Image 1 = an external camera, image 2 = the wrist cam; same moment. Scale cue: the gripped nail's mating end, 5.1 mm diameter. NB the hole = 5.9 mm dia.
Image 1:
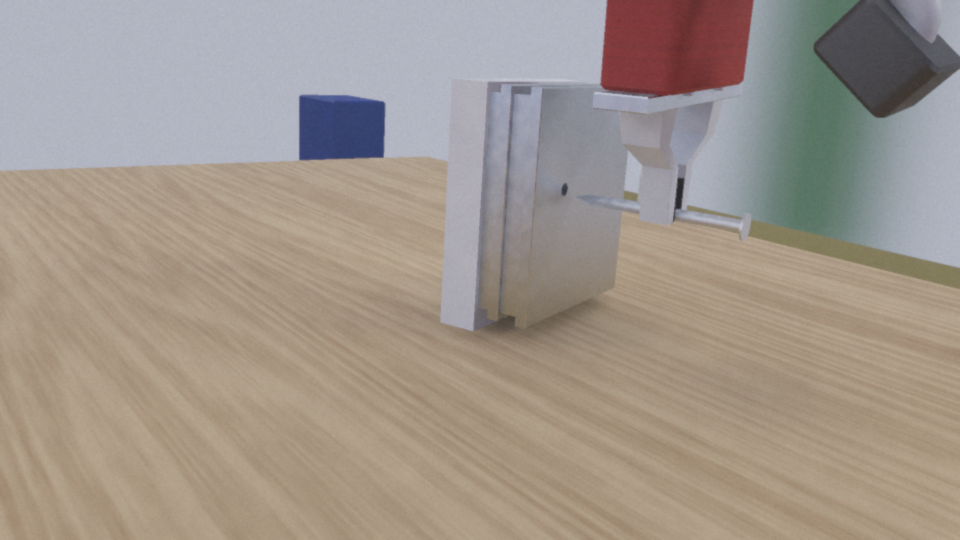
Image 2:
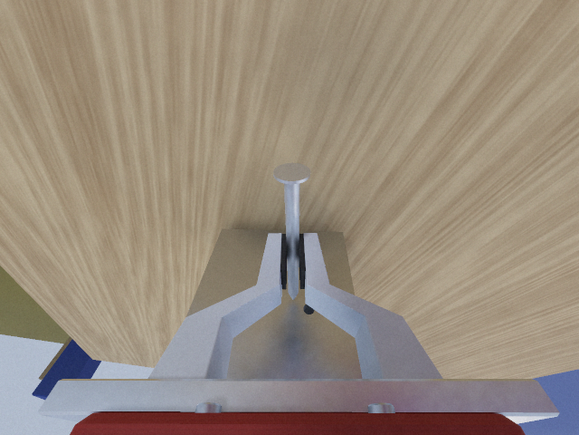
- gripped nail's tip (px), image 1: [576, 196]
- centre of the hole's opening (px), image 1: [564, 189]
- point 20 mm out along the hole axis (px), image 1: [606, 196]
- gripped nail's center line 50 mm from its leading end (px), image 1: [683, 216]
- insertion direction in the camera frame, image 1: [-0.83, -0.19, 0.53]
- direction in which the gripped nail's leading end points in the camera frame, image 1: [-0.83, -0.20, 0.52]
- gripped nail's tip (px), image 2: [293, 299]
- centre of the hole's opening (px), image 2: [308, 309]
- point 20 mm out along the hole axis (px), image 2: [310, 288]
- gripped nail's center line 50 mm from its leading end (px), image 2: [292, 232]
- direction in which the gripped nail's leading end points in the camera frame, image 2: [0.02, 0.76, 0.65]
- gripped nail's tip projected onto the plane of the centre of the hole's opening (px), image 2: [293, 301]
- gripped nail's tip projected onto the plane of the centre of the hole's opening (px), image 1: [572, 196]
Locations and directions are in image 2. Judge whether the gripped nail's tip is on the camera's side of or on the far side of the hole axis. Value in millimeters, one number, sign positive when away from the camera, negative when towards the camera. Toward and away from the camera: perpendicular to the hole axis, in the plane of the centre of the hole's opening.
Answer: 3.7
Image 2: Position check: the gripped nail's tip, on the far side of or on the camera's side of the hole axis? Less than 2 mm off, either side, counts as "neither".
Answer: far side
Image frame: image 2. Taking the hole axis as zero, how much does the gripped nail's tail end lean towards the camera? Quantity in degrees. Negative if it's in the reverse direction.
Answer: -0.9
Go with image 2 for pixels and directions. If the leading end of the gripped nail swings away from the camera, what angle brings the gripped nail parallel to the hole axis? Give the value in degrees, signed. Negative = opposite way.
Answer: 0.9
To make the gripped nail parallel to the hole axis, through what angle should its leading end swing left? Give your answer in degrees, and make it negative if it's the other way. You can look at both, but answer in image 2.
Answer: 0.1
